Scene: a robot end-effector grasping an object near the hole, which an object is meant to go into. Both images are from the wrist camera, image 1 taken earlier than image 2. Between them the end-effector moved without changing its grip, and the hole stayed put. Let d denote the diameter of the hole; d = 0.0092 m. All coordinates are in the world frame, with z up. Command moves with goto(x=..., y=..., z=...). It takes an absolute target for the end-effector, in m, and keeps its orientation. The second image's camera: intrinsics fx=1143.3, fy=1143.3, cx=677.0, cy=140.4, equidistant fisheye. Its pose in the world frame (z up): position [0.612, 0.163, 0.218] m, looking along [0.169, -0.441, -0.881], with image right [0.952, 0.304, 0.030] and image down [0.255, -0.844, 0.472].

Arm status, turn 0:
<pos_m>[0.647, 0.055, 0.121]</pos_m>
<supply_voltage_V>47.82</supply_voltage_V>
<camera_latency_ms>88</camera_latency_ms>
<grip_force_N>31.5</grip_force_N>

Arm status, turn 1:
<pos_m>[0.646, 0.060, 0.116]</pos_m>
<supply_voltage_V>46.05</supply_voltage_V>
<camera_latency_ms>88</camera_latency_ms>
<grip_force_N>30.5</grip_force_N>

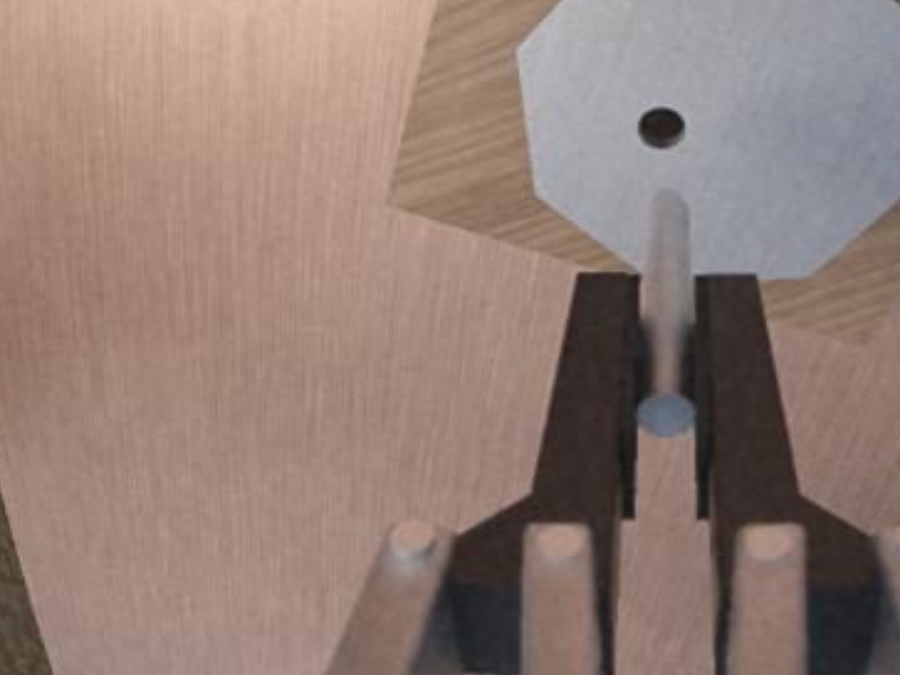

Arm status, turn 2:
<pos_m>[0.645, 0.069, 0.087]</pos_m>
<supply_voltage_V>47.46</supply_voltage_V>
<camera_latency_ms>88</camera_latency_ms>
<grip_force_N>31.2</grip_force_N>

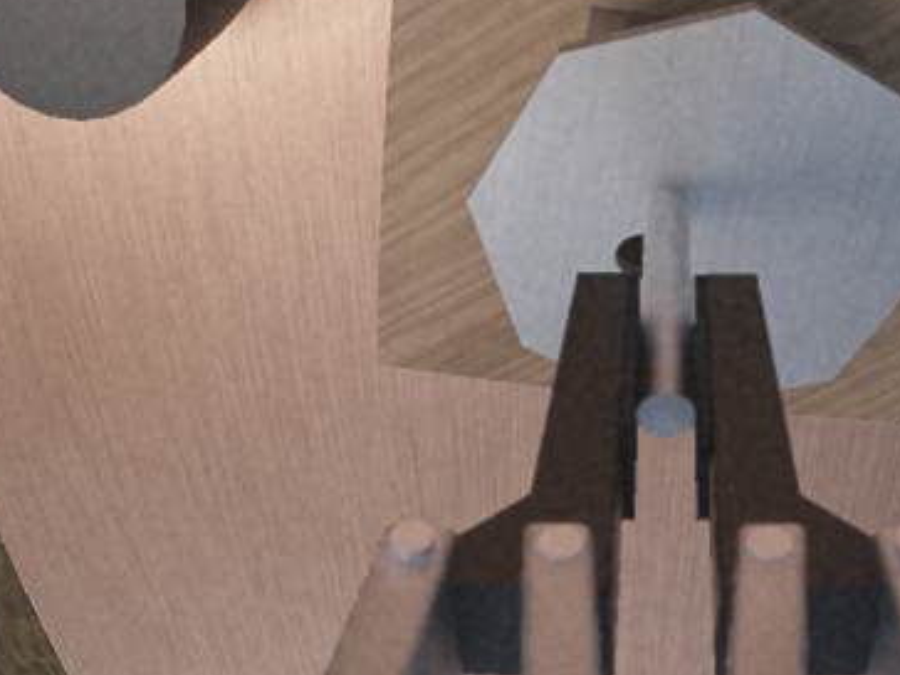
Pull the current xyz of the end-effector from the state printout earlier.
[0.645, 0.069, 0.087]
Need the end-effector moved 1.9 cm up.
goto(x=0.645, y=0.069, z=0.106)
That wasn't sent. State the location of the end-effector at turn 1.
[0.646, 0.060, 0.116]
